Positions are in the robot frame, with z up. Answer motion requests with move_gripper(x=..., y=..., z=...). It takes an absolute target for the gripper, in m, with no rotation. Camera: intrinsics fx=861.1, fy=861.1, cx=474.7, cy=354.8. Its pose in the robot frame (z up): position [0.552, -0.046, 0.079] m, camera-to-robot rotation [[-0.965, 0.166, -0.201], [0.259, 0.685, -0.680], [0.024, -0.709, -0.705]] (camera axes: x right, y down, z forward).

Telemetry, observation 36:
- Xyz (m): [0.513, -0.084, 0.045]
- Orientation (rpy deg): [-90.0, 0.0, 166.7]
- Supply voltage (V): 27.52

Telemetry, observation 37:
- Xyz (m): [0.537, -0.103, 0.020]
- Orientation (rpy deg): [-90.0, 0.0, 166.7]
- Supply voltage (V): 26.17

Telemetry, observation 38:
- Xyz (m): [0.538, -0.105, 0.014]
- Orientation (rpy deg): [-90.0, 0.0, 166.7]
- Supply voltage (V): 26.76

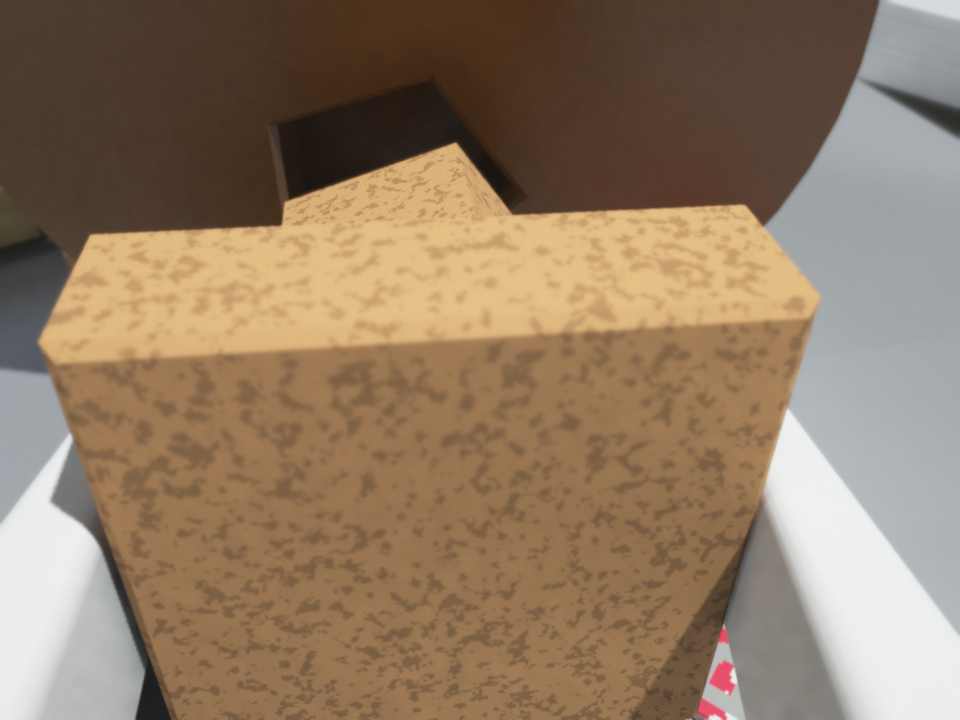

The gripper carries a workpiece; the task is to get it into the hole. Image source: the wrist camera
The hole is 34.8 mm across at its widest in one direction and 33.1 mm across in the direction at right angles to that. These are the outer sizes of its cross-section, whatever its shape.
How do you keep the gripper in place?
move_gripper(x=0.538, y=-0.105, z=0.014)

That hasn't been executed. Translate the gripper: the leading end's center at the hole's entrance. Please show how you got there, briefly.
Now at [0.538, -0.105, 0.014]
Move by [-0.001, -0.017, 0.000]
x: 0.538 - 0.001 = 0.537
y: -0.105 - 0.017 = -0.122
z: 0.014 + 0.000 = 0.014
So: move_gripper(x=0.537, y=-0.122, z=0.014)
